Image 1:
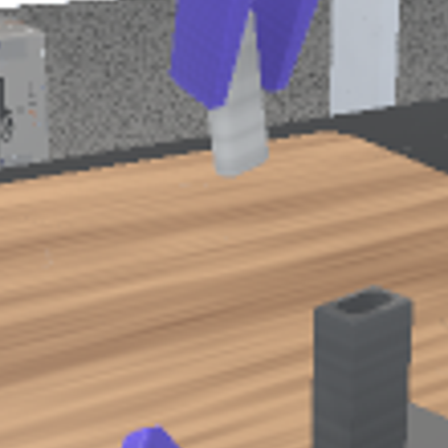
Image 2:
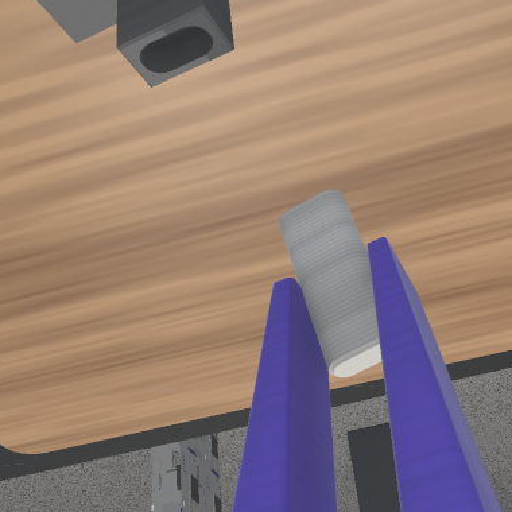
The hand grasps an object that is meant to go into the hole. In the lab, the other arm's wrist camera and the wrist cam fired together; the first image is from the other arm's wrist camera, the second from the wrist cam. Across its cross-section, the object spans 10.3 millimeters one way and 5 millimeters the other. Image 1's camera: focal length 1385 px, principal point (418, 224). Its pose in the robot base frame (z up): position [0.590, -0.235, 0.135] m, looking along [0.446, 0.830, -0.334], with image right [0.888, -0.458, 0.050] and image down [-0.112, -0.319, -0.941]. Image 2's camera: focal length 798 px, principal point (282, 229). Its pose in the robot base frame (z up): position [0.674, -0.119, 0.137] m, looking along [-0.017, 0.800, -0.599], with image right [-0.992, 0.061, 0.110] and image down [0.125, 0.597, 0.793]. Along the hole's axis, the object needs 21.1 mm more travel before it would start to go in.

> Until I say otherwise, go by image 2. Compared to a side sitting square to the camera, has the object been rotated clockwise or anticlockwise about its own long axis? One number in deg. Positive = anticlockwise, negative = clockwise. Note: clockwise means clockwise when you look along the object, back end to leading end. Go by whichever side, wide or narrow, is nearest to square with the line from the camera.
12
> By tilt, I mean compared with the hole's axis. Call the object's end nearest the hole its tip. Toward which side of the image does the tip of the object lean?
Left
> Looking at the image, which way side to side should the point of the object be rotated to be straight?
Right
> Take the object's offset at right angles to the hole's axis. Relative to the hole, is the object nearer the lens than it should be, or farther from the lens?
Farther
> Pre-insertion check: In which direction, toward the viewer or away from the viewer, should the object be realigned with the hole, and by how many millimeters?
Toward the viewer, 13.7 mm
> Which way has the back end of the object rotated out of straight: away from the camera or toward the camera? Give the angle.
Toward the camera, 4°
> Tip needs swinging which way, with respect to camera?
Toward the camera.
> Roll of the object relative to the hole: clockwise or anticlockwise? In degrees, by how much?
Anticlockwise, 2 degrees
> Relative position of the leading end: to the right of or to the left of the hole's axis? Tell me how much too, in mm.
Right, 16.8 mm
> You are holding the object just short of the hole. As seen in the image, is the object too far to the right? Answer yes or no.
Yes
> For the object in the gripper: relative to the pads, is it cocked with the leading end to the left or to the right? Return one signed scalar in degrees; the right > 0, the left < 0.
-6
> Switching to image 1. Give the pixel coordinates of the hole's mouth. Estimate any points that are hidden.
(364, 302)
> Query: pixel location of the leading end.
(242, 166)
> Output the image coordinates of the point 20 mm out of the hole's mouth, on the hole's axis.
(369, 188)
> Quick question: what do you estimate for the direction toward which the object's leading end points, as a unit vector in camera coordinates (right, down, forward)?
[0.05, 0.89, 0.45]
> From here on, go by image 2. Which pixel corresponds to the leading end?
(310, 208)
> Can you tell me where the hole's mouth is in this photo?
(176, 50)
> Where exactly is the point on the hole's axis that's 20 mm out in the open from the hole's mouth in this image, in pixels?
(180, 151)
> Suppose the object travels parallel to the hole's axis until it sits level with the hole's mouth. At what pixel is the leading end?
(293, 106)
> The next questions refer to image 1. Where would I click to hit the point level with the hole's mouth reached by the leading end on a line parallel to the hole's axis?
(241, 285)
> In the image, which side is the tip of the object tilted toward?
Right
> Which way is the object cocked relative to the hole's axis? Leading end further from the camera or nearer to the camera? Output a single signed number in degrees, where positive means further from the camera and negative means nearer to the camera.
7
